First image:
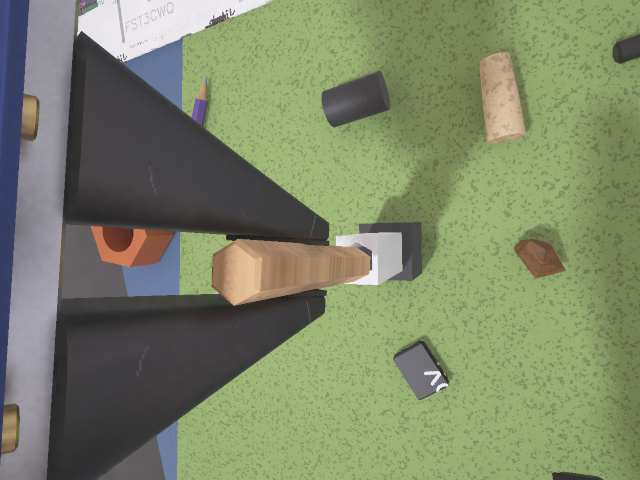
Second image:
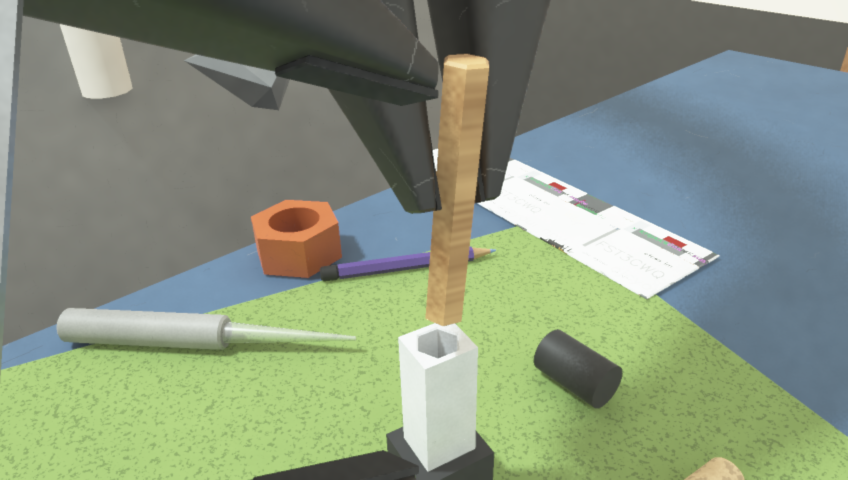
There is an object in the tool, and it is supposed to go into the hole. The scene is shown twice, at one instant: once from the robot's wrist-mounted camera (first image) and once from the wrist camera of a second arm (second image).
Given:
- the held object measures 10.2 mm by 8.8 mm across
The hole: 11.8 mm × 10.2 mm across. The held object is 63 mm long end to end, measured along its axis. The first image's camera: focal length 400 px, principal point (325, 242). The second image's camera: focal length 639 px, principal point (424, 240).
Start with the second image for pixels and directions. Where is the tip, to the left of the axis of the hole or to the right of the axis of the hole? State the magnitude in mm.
Right, 2 mm
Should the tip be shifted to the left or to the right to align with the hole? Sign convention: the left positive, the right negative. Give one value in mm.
+2
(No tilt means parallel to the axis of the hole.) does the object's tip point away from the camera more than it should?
no
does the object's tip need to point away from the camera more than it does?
yes
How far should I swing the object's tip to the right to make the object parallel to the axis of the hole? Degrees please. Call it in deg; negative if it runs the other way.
+4.6
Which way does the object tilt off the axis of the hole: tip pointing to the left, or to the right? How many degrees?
Left, 4.6°
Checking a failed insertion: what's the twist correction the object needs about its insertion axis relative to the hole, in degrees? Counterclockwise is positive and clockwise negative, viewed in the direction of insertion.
2.9°
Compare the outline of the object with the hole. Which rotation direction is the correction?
Counterclockwise
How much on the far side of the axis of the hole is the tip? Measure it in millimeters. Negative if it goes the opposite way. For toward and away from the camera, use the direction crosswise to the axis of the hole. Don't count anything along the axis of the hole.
-3
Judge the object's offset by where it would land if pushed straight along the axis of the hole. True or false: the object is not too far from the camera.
True
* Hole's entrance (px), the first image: (356, 260)
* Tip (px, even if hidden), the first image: (356, 264)
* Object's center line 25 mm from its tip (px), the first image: (325, 266)
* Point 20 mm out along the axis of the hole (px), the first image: (334, 266)
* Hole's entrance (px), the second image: (437, 342)
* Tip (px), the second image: (443, 316)
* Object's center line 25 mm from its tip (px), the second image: (451, 227)
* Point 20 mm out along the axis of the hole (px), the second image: (436, 279)
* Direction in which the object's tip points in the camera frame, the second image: [-0.06, 0.86, 0.50]
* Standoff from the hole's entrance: 11 mm
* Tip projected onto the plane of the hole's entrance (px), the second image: (443, 349)
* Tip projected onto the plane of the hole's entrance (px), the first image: (366, 260)
